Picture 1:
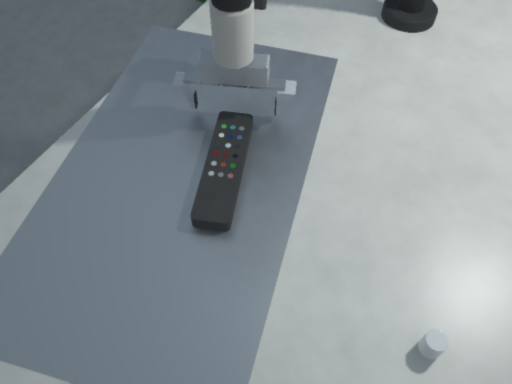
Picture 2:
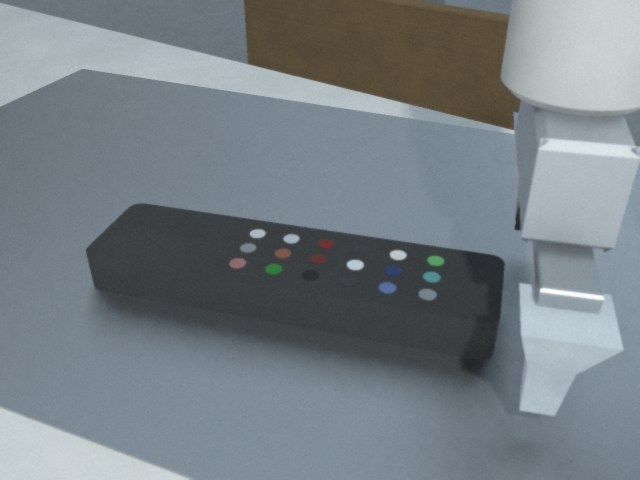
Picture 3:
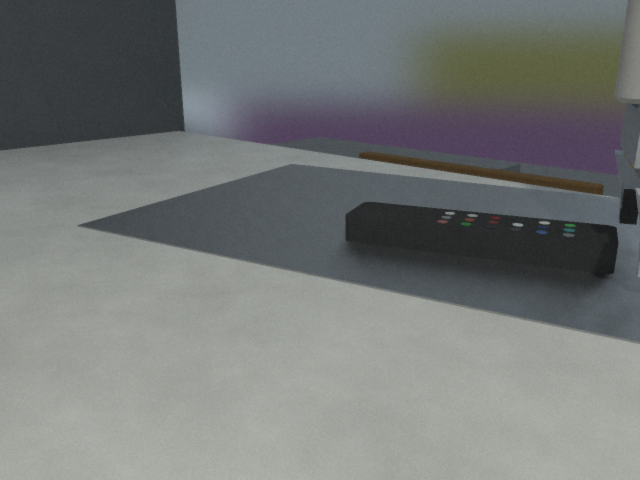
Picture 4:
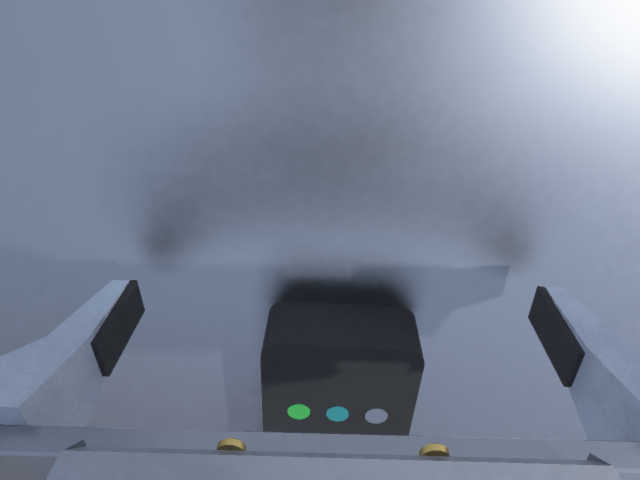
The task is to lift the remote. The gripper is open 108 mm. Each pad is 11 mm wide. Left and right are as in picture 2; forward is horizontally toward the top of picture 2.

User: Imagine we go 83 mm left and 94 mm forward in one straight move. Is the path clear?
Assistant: No.
